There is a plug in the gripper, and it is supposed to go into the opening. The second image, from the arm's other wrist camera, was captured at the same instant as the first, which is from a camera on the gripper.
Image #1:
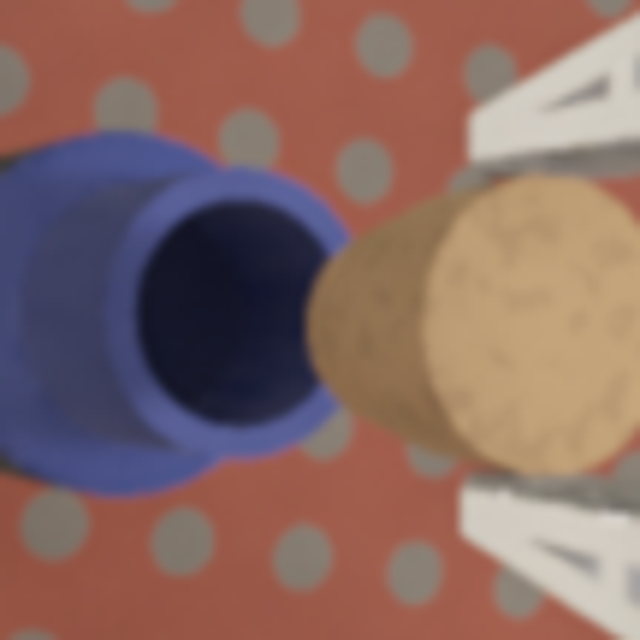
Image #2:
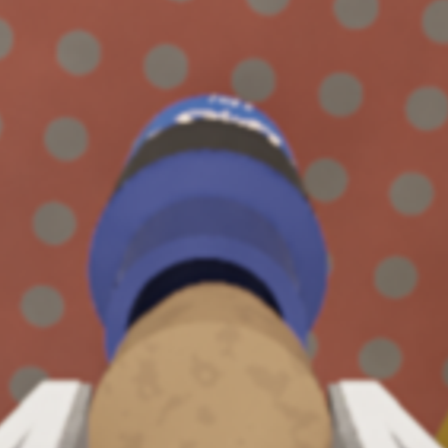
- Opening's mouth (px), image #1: (242, 313)
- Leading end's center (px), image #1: (394, 326)
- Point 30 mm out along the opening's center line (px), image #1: (389, 312)
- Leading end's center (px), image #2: (213, 355)
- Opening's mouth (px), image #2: (205, 334)
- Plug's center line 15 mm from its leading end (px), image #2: (210, 403)
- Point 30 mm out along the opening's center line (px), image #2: (202, 427)
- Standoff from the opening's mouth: 21.6 mm
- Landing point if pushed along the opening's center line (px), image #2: (213, 299)
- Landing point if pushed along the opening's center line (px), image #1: (289, 325)
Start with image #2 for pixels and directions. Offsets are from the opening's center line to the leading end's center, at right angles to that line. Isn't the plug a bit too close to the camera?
Yes
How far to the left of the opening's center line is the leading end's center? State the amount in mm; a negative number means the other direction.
-1.1
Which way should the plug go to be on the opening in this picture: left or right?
left
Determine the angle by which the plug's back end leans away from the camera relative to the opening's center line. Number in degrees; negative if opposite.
-1.6
